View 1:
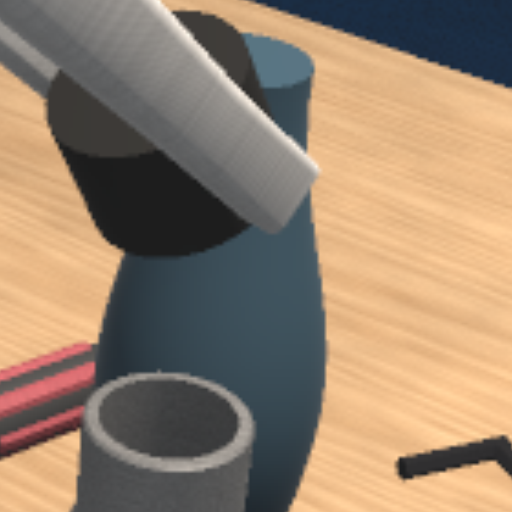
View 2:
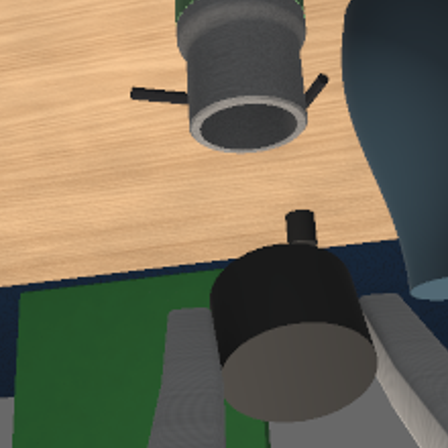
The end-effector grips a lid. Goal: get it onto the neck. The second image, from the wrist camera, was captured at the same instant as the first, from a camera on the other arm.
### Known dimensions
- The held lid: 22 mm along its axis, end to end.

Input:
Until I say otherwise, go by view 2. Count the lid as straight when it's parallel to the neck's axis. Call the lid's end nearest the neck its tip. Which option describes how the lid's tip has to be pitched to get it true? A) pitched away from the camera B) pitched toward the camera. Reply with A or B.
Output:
B

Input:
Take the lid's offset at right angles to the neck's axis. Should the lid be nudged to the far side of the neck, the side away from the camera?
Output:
No

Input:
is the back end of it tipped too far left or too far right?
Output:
right

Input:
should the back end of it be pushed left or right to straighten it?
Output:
left

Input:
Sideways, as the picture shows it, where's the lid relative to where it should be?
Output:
Too far right
